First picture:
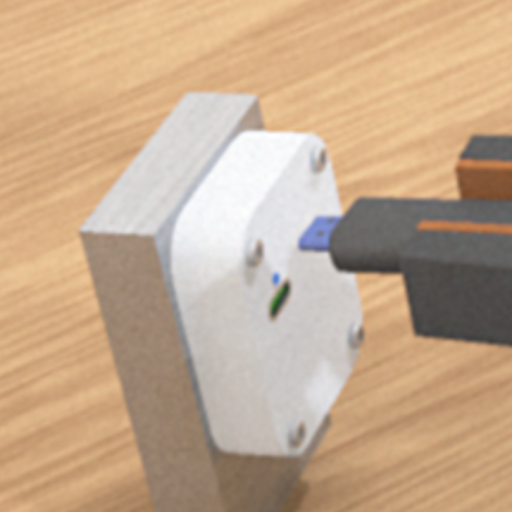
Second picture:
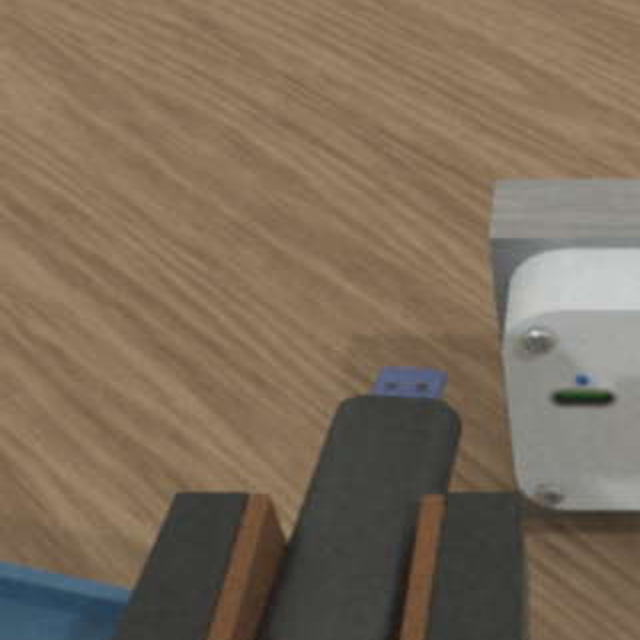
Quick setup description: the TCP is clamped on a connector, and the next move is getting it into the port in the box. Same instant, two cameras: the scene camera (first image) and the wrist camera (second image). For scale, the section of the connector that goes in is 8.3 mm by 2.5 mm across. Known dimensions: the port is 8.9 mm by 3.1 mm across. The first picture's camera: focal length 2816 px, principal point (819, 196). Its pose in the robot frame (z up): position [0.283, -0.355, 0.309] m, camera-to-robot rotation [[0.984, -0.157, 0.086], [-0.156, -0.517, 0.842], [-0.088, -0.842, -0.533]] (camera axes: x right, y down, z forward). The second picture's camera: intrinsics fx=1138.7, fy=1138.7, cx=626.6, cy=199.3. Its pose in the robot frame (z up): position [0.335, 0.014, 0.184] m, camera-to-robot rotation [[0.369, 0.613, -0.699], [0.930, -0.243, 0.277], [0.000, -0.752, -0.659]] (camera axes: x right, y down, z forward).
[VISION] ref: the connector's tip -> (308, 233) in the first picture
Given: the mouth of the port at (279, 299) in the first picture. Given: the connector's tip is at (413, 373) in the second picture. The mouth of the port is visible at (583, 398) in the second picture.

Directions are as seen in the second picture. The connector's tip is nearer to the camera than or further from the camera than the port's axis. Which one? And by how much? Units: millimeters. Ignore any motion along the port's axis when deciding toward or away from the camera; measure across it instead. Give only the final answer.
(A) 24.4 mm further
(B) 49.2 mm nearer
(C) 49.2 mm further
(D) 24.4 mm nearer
D

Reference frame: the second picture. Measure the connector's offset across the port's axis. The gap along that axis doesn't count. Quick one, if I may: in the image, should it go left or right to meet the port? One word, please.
right

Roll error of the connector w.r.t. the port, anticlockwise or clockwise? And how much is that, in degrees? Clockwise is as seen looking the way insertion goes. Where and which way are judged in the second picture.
0 deg

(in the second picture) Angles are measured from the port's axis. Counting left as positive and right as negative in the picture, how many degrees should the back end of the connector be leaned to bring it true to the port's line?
-4°

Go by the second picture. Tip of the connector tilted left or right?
Right
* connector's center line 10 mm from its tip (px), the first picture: (366, 234)
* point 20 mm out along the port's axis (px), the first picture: (391, 306)
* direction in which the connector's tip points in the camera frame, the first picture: [-0.95, -0.02, 0.32]
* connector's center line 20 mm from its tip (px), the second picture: (373, 509)
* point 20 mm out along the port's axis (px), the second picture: (579, 514)
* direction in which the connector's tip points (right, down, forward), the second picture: [0.07, -0.60, 0.79]
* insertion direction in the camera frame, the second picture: [0.00, -0.66, 0.75]
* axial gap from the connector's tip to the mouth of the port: 18.2 mm
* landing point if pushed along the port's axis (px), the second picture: (432, 268)
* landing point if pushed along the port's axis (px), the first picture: (200, 227)
